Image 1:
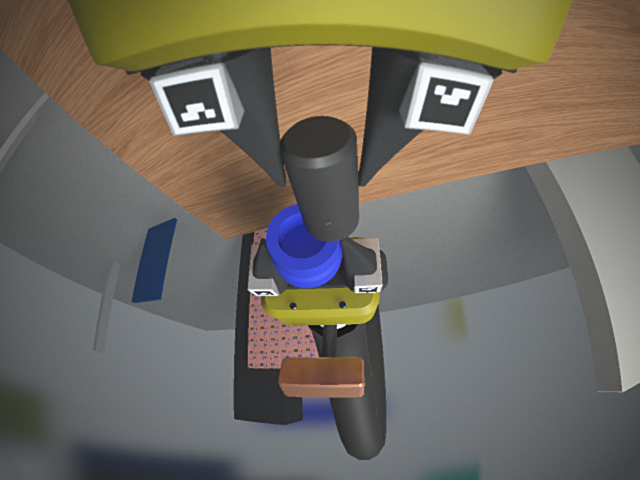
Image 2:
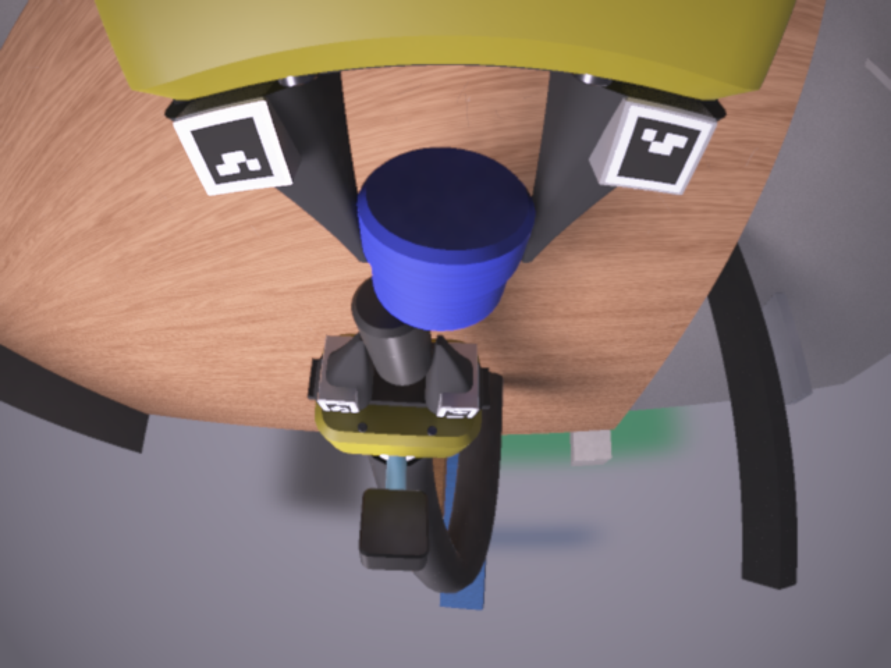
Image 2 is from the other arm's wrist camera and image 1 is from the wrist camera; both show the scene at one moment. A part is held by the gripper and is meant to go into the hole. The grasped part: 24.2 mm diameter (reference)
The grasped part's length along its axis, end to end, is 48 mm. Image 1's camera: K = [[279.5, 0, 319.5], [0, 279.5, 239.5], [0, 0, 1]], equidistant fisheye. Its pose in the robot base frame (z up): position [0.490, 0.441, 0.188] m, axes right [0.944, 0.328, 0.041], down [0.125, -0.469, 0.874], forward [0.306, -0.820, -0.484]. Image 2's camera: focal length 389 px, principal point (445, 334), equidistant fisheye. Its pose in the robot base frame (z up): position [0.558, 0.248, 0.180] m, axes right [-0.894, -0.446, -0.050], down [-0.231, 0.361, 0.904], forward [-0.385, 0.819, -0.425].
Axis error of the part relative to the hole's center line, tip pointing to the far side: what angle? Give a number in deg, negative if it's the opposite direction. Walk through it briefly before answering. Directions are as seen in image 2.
Tip at (388, 299)
30 mm back along its center line: (399, 340)
If it were straight, that would be at (392, 345)
The difference has a component of 5.0 px to the far side
At about 2.39 px/mm, that's 5.0 / 2.39 = 2.1 mm
Its back end leans asin(2.1 / 30) = 4° that way, so its tip points to the near side
Final answer: -4

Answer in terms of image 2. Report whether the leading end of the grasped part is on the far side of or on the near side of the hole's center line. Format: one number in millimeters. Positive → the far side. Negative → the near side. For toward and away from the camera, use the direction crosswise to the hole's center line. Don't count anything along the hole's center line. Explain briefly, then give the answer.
Image 2: tip at (388, 299), hole at (439, 273)
Image 1: tip at (331, 219), hole at (302, 234)
Let g be the gap along the axis, d the offset away from image 2's camera, and s the offset to the right in image 2
s ≈ -14.4 mm
In image 2 it looks 9.2 mm out along the axis: 0.62 g - 0.78 d - 0.09 s = 9.2
In image 1 it looks 3.4 mm out along the axis: 0.44 g + 0.86 d + 0.25 s = 3.4
Solving: g = 14.0 mm, d = 1.0 mm
Final answer: +1.0

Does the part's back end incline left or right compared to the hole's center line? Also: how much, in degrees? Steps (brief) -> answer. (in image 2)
Tip at (388, 299)
30 mm back along its center line: (399, 340)
If it were straight, that would be at (392, 345)
The difference has a component of 6.6 px right
At about 2.7 px/mm, that's 6.6 / 2.7 = 2.4 mm
Its back end leans asin(2.4 / 30) = 5° that way, so its tip points left
Final answer: right, 5 deg
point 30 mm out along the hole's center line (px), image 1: (294, 202)
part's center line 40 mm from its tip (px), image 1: (320, 153)
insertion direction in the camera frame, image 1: [0.05, 0.41, 0.91]
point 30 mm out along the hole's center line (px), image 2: (433, 329)
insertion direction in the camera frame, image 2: [0.08, -0.49, -0.87]
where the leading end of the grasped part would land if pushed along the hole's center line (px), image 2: (386, 270)
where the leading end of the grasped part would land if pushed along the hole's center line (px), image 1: (332, 233)
